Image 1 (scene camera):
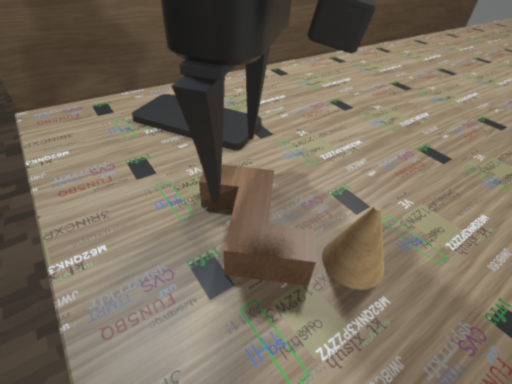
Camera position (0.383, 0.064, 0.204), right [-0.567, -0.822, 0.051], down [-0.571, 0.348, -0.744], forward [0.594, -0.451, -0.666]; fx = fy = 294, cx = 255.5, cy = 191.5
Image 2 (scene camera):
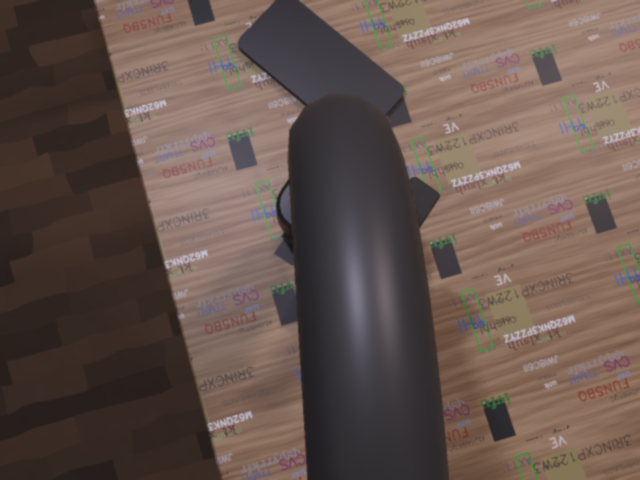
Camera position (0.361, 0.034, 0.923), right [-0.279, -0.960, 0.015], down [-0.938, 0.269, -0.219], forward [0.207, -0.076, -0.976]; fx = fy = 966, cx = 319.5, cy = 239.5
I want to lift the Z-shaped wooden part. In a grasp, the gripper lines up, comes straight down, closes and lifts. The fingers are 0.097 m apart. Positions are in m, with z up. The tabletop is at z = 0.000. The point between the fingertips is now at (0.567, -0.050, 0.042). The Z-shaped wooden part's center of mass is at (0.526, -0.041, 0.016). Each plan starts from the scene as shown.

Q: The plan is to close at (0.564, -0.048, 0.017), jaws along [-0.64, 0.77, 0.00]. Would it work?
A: Yes.

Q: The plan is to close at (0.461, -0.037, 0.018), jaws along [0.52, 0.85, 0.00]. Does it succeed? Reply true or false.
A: false

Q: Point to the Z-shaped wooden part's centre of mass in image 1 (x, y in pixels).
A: (251, 217)
